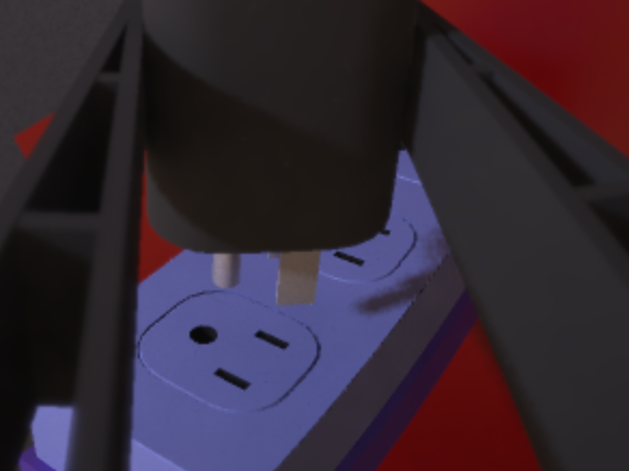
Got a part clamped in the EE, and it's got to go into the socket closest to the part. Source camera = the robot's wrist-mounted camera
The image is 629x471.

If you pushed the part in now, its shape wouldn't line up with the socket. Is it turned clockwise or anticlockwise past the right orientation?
It's turned anticlockwise past it.
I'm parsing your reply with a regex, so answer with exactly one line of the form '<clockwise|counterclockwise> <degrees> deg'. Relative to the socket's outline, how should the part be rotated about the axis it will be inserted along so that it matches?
clockwise 39 deg
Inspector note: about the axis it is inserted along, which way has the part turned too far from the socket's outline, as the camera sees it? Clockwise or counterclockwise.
counterclockwise
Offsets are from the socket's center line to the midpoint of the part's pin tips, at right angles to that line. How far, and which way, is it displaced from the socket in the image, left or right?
4.7 mm right
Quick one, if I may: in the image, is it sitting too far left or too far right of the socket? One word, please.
right
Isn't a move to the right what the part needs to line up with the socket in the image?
No
